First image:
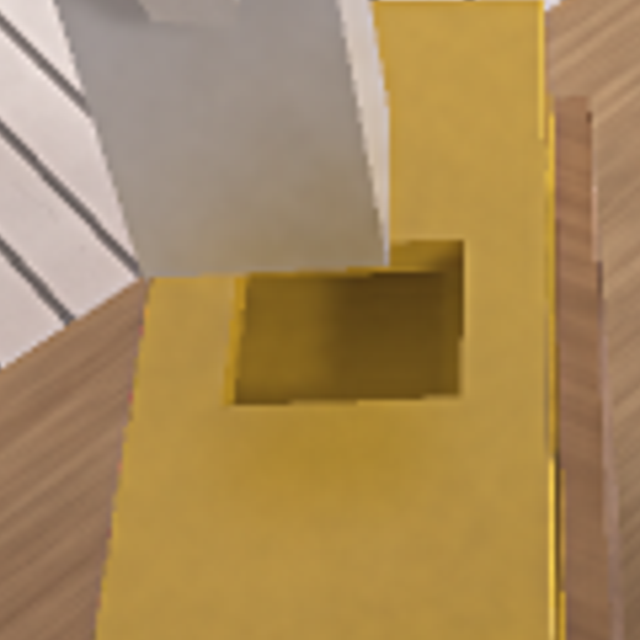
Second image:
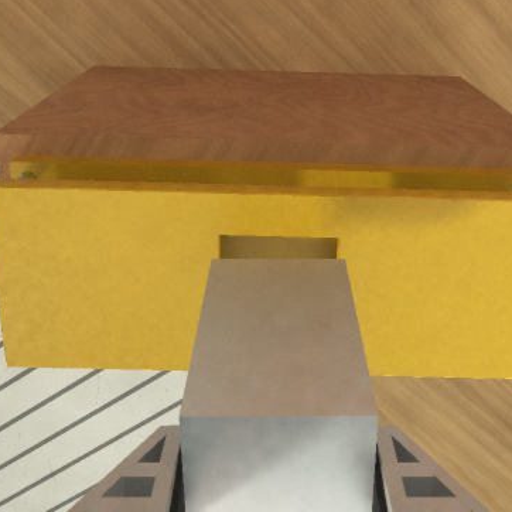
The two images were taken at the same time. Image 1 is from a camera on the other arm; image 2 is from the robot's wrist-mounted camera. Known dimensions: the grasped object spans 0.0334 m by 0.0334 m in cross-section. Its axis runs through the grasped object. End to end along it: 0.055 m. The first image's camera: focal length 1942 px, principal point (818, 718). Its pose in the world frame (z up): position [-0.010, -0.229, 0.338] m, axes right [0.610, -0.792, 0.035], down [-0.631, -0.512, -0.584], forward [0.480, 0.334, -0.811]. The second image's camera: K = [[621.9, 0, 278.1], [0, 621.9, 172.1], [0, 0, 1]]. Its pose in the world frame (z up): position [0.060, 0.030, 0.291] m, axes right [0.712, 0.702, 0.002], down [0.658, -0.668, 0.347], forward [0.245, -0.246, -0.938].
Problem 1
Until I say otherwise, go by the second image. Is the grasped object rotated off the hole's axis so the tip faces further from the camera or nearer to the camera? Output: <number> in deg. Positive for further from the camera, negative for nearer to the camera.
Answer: 0
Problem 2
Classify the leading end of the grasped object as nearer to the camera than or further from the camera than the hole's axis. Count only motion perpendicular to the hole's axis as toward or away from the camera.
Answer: nearer
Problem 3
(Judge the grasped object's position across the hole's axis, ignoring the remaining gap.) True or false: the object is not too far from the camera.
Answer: True
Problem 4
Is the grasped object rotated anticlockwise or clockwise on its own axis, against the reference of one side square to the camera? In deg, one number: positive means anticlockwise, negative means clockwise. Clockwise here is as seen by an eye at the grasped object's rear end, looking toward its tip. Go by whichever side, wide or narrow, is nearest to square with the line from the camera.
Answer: 0
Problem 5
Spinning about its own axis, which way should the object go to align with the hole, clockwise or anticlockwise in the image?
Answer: It should go clockwise.
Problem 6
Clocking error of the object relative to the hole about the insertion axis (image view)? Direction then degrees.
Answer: CCW 2 deg
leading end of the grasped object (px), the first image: (271, 193)
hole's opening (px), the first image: (347, 319)
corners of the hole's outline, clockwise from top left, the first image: (239, 247), (464, 239), (461, 397), (220, 406)
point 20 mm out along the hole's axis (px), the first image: (325, 217)
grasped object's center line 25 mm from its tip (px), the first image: (234, 43)
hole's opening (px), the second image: (277, 289)
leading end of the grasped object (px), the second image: (278, 316)
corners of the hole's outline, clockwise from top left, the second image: (218, 234), (340, 238), (333, 340), (219, 337)
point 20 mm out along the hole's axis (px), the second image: (277, 328)
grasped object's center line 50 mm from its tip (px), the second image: (278, 468)
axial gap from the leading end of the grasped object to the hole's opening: 25 mm
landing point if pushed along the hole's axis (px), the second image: (278, 269)
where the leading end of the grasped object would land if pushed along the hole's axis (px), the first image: (301, 321)
